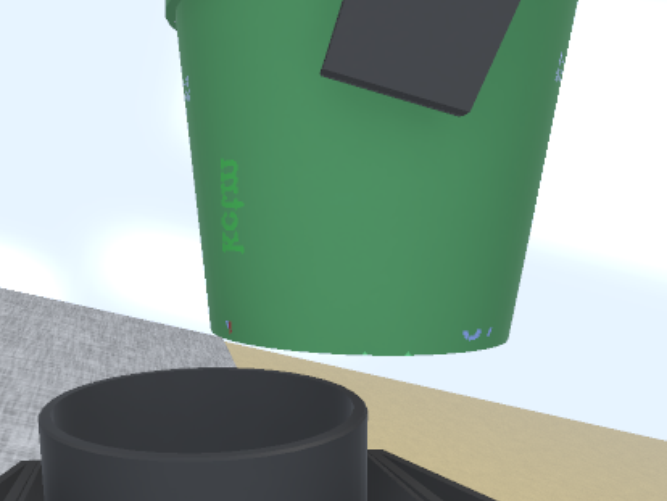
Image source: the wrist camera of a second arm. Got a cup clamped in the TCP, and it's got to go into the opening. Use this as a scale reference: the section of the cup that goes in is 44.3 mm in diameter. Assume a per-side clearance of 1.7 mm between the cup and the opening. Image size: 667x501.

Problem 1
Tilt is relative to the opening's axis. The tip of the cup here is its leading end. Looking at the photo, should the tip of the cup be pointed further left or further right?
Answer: It should be pointed further right.
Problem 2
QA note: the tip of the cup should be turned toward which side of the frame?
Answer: Right
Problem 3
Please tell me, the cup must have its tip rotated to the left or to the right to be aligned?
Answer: To the right.
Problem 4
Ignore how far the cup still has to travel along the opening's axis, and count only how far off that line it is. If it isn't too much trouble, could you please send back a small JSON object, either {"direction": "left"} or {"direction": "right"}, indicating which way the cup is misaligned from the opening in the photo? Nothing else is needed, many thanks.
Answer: {"direction": "right"}
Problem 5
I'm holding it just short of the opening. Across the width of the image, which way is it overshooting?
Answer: To the right.
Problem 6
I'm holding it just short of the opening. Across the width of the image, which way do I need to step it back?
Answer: To the left.
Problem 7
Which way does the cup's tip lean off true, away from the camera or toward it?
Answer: Toward
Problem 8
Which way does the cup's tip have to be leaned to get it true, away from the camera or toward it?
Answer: Away
